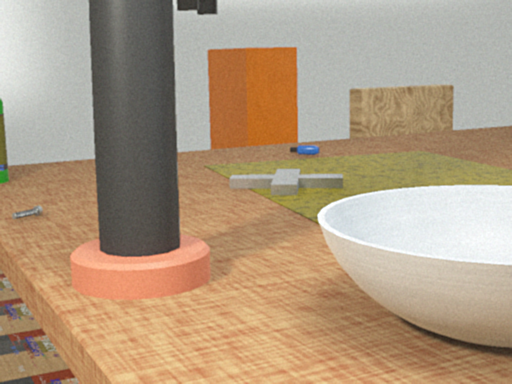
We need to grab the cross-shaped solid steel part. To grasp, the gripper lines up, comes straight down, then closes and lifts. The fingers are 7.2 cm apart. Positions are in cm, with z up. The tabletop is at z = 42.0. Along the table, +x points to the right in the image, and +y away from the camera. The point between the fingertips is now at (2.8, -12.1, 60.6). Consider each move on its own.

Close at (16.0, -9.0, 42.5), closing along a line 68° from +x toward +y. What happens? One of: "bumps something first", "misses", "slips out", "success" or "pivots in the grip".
success

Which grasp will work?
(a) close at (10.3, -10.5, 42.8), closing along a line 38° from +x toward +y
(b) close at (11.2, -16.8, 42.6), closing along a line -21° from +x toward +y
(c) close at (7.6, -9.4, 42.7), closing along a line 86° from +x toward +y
(c)

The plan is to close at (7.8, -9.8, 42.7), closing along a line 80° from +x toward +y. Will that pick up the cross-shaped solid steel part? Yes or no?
Yes
